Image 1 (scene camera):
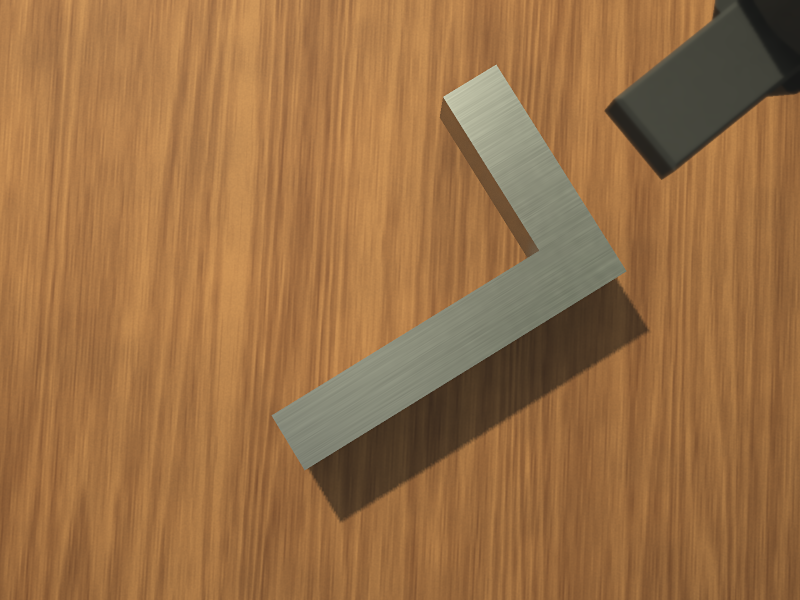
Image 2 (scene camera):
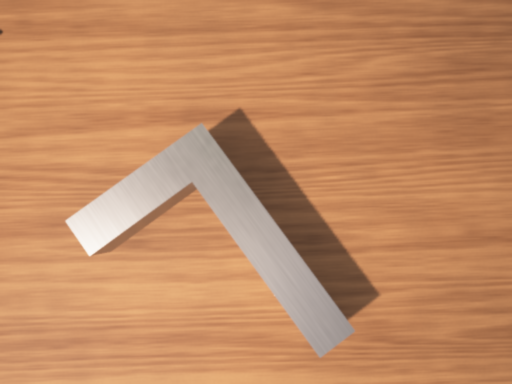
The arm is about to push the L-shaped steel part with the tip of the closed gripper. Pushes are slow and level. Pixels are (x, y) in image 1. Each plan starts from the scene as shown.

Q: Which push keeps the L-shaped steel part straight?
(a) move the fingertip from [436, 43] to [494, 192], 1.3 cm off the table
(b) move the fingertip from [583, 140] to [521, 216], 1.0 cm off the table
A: (b)

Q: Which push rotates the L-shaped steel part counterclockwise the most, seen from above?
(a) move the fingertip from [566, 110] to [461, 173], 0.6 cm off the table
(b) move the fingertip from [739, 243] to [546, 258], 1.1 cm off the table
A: (a)
